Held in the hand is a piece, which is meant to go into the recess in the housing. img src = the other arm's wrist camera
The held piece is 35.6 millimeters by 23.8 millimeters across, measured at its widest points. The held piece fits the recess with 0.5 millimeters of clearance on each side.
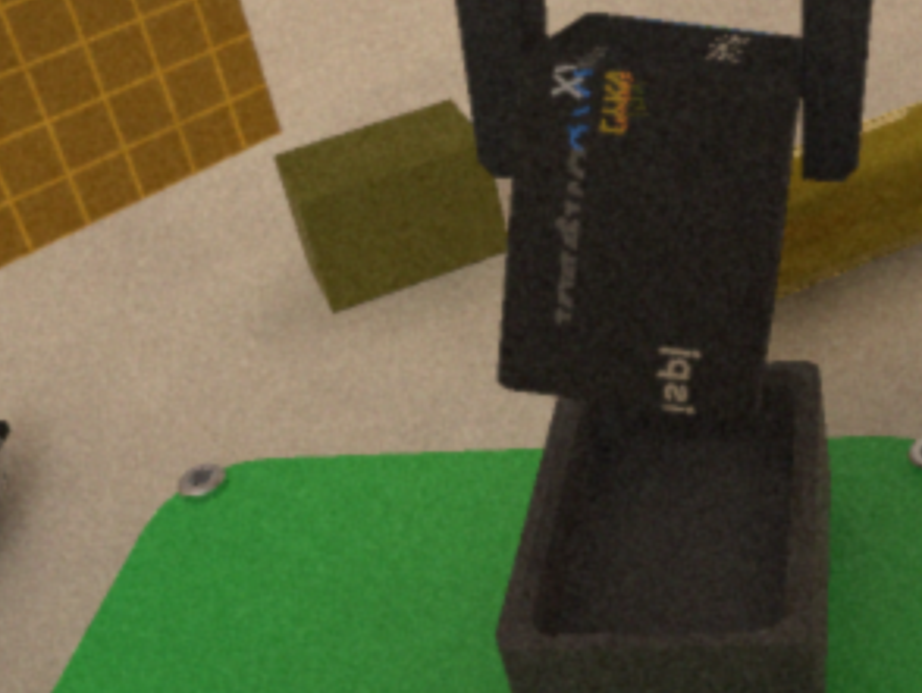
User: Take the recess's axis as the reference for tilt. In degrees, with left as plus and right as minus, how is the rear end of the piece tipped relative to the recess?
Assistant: -15°
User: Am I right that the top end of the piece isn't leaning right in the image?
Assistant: No
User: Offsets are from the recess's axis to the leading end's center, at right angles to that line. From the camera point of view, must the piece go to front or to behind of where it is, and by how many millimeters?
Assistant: To front, 2.2 mm
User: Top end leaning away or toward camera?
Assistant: away
